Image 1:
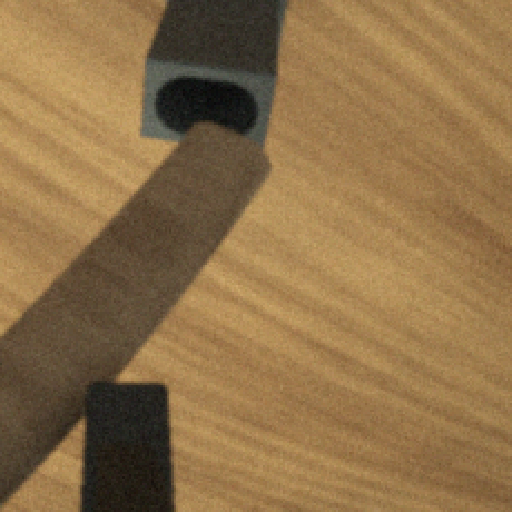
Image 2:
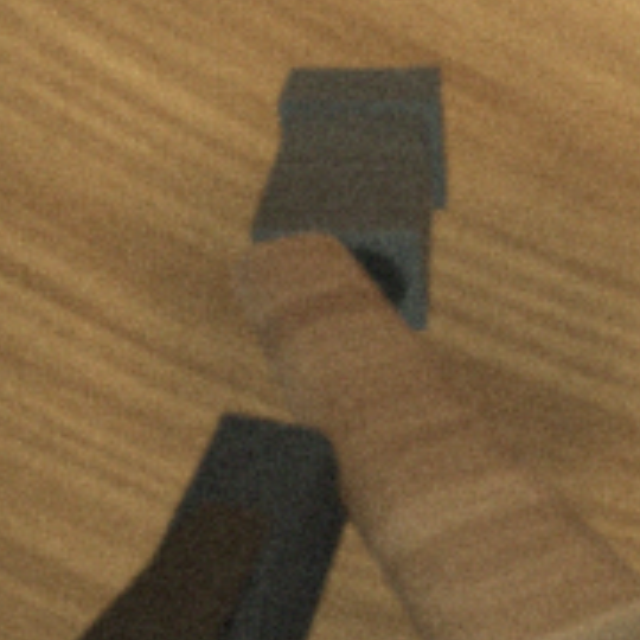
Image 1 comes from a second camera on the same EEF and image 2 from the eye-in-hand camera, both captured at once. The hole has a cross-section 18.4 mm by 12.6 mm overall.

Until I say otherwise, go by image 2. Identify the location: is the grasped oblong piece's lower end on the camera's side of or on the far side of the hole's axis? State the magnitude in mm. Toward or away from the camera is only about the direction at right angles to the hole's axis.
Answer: 3.2 mm to the camera's side

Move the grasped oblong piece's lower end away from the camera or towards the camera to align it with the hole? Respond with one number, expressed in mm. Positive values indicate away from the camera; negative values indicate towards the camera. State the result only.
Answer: 3.2
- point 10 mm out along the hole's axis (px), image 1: [198, 142]

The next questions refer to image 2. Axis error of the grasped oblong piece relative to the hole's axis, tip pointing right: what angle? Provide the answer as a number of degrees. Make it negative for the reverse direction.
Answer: -18
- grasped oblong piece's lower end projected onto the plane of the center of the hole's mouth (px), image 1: [233, 136]
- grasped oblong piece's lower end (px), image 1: [231, 150]

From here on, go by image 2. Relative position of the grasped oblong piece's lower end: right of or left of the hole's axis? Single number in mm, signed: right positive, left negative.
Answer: -6.6

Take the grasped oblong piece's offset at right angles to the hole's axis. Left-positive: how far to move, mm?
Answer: -6.6 mm
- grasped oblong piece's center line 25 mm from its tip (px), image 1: [148, 253]
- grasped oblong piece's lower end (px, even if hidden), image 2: [291, 272]

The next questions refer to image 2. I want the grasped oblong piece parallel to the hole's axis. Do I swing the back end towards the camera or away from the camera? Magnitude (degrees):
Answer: 18 degrees away
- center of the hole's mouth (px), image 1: [206, 109]
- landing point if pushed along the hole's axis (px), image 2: [295, 254]
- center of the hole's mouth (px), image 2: [339, 285]
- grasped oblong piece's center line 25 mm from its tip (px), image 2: [343, 355]

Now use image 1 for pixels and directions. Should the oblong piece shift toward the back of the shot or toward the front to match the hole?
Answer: Toward the front

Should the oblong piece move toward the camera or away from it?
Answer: toward
